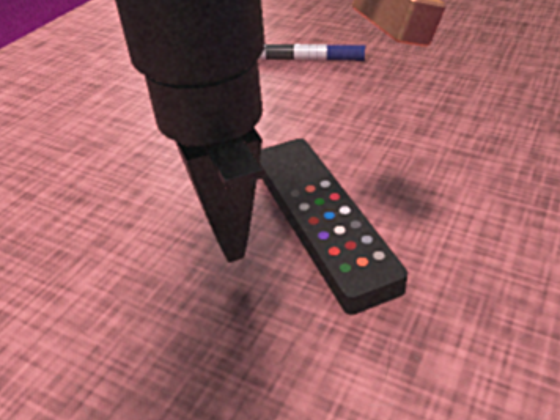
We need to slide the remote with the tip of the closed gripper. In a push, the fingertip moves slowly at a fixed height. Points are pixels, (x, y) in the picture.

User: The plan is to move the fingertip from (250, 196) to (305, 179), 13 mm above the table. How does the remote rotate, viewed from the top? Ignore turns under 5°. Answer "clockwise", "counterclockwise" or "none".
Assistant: clockwise
